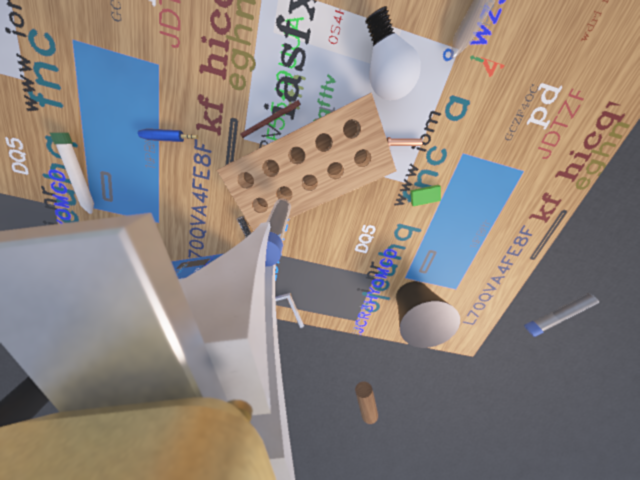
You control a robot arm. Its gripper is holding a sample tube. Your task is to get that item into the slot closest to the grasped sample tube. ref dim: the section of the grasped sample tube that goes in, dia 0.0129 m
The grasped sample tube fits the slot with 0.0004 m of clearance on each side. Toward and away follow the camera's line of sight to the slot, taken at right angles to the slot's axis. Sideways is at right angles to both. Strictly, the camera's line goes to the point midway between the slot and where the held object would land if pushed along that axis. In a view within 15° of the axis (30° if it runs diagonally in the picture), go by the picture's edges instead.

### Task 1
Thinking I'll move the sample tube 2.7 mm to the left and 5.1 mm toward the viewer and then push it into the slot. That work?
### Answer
Yes. It's already straight, so go ahead.

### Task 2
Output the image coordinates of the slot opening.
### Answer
(284, 194)

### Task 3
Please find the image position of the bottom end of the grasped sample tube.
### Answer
(282, 206)

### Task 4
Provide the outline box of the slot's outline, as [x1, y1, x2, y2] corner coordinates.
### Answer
[276, 186, 292, 202]

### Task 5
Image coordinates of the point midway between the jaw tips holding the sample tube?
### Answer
(269, 239)

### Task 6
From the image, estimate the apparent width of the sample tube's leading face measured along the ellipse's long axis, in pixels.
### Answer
15 px

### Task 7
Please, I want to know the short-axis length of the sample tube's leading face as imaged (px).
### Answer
14 px

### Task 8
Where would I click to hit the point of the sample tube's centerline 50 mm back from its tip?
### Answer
(273, 232)

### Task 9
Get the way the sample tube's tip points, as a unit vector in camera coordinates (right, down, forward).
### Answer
[-0.01, -0.44, 0.90]

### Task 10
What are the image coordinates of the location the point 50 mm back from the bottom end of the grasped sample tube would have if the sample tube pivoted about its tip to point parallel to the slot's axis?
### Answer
(272, 230)

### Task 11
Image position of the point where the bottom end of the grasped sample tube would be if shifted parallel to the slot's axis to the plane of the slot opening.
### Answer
(284, 201)

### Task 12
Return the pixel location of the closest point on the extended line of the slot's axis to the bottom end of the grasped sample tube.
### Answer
(282, 198)
